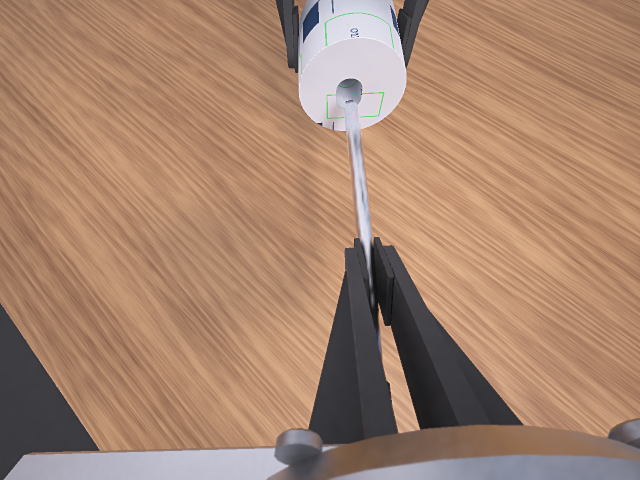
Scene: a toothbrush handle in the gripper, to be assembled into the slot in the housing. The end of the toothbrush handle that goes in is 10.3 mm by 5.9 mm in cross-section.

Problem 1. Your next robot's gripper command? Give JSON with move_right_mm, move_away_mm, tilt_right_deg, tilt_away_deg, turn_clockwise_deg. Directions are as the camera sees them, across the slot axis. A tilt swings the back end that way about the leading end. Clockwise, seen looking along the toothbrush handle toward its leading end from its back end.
{"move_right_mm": -0.3, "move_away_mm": 2.0, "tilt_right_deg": -1, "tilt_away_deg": 0, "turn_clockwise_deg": 2}
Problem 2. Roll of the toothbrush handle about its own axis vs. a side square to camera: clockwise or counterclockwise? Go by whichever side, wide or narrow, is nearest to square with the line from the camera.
clockwise
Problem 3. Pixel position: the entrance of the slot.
(348, 94)
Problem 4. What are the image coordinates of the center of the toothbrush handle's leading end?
(350, 105)
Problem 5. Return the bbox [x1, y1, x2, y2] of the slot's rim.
[335, 78, 362, 108]
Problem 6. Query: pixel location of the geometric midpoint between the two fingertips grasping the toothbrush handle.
(366, 260)
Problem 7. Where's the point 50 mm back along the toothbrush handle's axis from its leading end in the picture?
(361, 205)
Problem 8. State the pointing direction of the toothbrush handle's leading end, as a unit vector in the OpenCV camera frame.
[-0.04, -0.94, 0.33]
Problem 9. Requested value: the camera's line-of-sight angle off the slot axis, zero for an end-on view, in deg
42.2°
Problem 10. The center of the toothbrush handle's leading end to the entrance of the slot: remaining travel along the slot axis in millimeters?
9 mm
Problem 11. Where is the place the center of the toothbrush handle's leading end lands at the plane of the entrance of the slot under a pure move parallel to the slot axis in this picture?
(349, 90)
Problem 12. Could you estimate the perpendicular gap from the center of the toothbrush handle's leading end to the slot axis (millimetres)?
2 mm
